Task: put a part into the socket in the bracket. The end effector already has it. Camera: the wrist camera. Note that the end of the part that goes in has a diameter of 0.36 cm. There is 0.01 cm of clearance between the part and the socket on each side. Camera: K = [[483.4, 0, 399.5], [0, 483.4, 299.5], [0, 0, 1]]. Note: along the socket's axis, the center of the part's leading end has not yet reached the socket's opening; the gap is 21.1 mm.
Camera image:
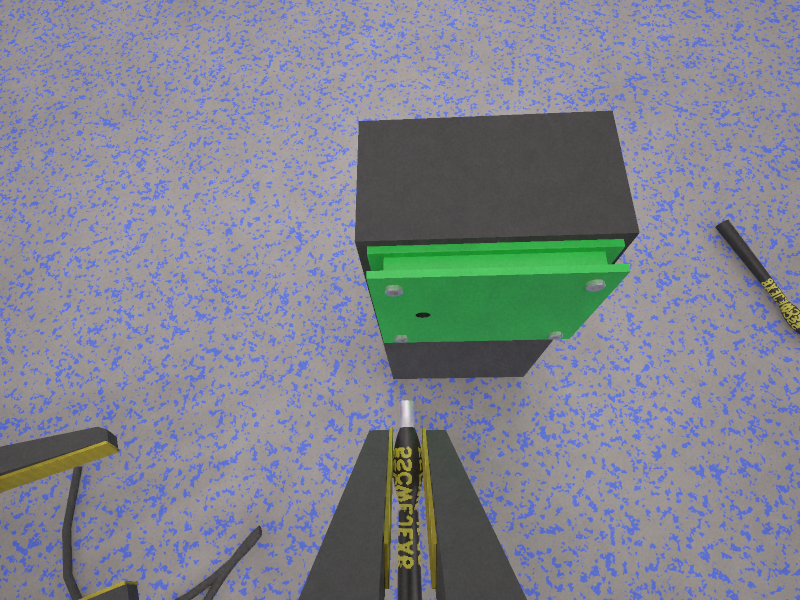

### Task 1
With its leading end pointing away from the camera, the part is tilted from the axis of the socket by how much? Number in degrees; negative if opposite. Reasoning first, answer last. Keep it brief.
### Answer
If it were straight, the part would be seen about 80° from end-on
It's seen about 81° from end-on
Its back end leans 81 - 80 = 1° further from the camera, so its leading end points nearer to the camera
Answer: -1
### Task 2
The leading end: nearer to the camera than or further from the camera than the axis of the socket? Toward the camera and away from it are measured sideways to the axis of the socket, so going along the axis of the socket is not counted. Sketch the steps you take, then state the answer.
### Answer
Leading end at x=406, y=401, socket at x=423, y=315
Gap along the axis ≈ 21.1 mm
Pushed straight in, it lands at x=405, y=320
Its miss has a component of 5.5 px further from the camera
Scale that way ≈ 1.32 px/mm
Offset = 5.5 / 1.32 = 4.2 mm
Answer: further
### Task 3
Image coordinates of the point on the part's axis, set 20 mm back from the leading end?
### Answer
x=408, y=488
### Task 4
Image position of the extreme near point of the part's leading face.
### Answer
x=406, y=400
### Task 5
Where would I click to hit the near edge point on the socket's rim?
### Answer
x=423, y=312
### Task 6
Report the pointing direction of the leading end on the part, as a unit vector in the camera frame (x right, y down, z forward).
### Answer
[-0.01, -0.93, 0.36]
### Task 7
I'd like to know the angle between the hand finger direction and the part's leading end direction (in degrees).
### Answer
56
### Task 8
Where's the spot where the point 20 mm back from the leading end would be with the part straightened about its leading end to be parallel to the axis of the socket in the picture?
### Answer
x=407, y=488
